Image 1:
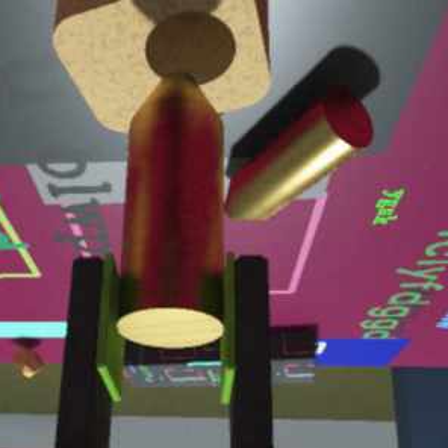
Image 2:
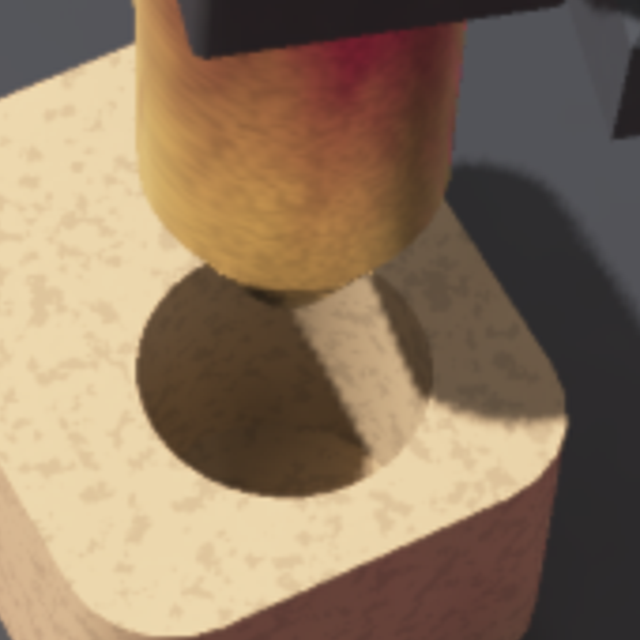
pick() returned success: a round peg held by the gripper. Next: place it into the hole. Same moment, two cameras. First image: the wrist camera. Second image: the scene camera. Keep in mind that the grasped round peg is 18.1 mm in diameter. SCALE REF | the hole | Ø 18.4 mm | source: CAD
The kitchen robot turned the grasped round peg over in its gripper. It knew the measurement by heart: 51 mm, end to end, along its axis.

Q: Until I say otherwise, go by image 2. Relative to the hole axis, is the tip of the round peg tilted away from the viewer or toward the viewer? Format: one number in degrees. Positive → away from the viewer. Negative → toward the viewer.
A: 0.0
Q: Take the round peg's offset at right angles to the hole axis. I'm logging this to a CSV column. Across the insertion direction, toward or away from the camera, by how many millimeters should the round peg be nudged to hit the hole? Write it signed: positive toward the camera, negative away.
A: 2.3
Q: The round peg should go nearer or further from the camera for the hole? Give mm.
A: Nearer, 2.3 mm.
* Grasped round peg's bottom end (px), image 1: [177, 86]
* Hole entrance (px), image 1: [190, 51]
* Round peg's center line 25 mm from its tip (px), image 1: [174, 196]
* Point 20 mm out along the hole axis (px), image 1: [188, 134]
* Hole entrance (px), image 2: [284, 369]
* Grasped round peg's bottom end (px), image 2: [288, 256]
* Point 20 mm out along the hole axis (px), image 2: [293, 184]
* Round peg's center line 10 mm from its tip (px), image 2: [293, 161]
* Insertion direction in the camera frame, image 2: [-0.03, 0.46, 0.89]
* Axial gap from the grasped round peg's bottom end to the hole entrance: 9.0 mm
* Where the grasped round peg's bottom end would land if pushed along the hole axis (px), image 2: [284, 337]
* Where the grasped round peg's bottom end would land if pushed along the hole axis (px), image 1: [178, 49]
